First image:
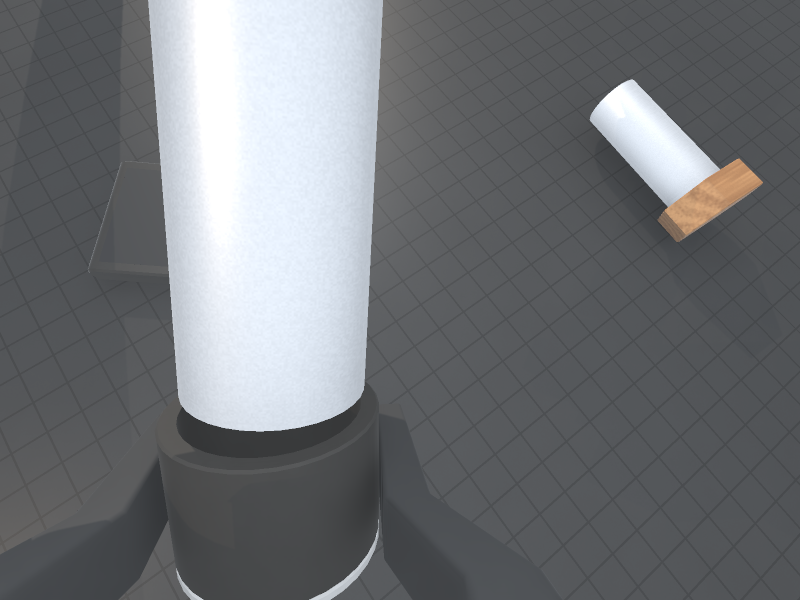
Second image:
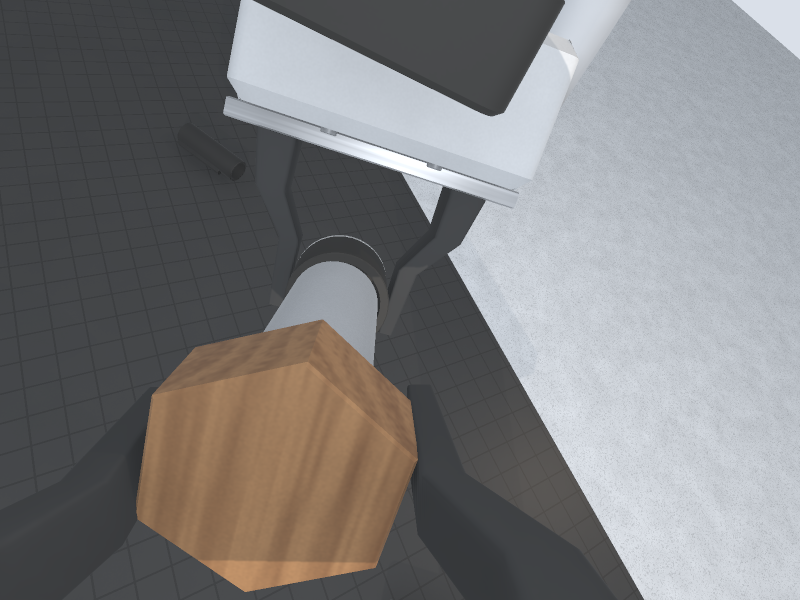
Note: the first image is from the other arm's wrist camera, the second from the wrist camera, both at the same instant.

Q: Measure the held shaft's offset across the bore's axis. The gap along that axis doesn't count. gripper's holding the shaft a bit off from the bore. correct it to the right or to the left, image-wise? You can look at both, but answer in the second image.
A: to the right
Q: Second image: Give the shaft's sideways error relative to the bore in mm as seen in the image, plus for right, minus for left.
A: -1 mm
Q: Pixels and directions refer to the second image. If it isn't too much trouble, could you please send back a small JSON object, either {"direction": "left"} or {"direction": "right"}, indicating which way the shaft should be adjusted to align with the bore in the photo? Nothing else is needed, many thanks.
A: {"direction": "right"}
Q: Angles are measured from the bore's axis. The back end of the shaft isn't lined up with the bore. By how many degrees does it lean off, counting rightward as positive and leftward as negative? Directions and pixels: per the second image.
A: -3°
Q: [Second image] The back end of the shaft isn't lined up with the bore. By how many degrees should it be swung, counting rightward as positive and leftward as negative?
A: +3°
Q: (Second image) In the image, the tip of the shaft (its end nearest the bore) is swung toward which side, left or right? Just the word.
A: right
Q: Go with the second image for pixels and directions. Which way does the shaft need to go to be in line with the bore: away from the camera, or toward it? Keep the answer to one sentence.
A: It needs to go away from the camera.
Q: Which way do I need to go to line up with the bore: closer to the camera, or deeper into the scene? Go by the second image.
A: Deeper into the scene.
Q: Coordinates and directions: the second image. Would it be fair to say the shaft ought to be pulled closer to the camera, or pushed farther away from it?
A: pushed
